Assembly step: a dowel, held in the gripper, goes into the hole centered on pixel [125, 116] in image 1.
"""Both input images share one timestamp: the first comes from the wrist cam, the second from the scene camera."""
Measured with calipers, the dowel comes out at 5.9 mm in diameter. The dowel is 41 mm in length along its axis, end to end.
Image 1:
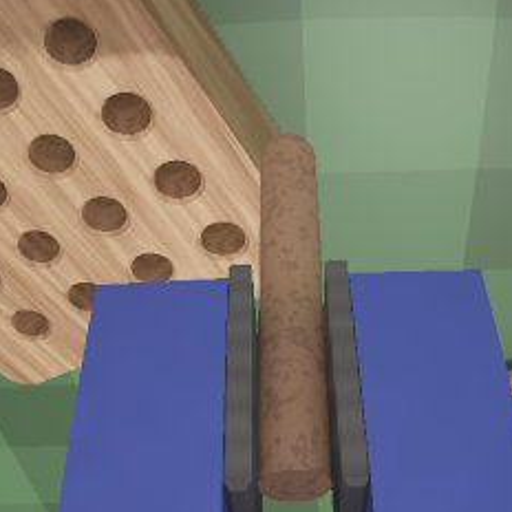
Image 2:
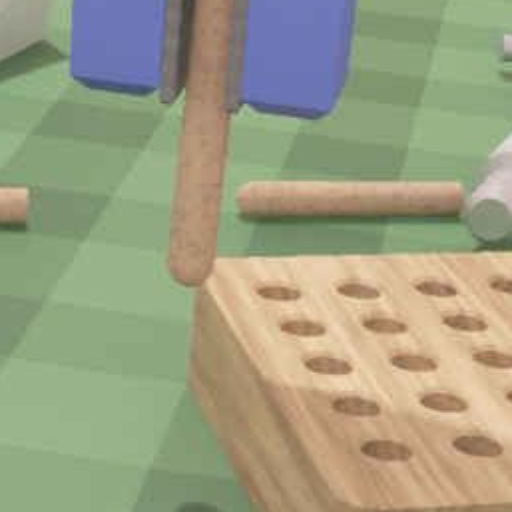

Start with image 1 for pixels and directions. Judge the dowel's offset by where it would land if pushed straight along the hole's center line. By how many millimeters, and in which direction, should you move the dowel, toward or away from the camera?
3.3 mm away from the camera
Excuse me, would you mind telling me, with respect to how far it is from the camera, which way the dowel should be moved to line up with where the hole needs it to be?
Farther from the camera
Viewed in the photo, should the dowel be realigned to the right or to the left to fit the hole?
Left
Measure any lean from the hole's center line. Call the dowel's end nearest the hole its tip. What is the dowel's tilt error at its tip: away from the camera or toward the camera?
The tip is off by 5° toward the camera.
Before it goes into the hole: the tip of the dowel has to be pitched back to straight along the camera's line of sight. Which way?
Away from the lens
